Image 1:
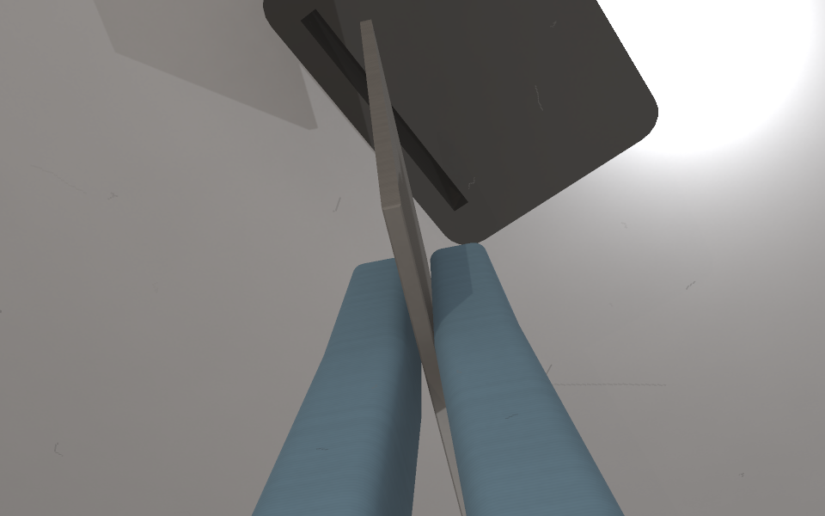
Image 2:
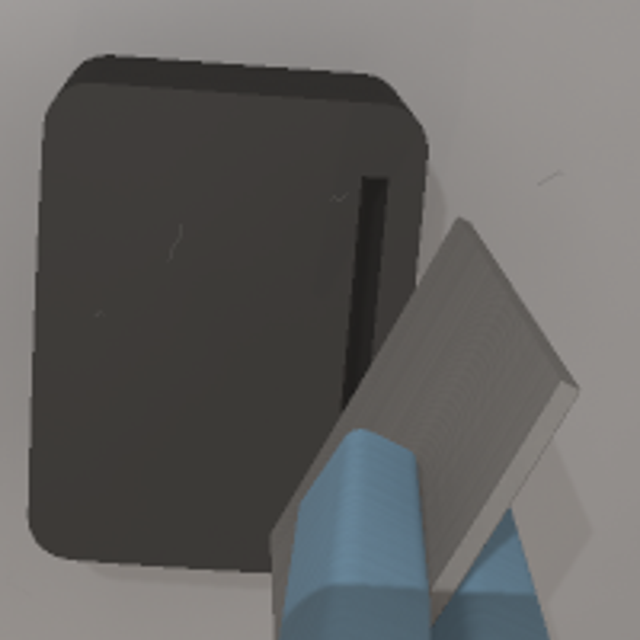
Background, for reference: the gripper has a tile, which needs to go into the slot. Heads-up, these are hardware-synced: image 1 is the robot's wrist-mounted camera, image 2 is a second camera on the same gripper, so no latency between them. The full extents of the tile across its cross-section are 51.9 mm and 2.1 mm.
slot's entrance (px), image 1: [390, 117]
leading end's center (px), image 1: [396, 150]
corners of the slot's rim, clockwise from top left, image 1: [300, 20], [315, 8], [468, 202], [454, 211]
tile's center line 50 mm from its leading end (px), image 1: [421, 295]
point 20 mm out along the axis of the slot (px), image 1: [393, 158]
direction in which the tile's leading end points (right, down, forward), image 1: [-0.09, -0.53, 0.84]
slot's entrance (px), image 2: [358, 357]
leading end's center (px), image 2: [368, 383]
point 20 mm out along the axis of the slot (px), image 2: [372, 405]
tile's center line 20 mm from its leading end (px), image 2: [380, 434]
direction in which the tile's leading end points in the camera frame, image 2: [-0.04, -0.09, 0.99]
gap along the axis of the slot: 14.4 mm
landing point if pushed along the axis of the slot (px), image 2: [359, 349]
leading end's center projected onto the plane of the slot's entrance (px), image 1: [393, 121]
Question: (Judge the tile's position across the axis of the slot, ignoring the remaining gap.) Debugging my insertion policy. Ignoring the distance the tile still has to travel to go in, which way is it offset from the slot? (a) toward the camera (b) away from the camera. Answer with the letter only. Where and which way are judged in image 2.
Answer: a
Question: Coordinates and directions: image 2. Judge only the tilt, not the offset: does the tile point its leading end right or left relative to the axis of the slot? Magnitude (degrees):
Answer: right, 1°
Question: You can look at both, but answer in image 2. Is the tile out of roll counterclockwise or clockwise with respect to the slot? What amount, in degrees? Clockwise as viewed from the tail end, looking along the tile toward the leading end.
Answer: clockwise, 24°
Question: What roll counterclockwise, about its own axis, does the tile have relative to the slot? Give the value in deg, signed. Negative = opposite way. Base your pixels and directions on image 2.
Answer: -24
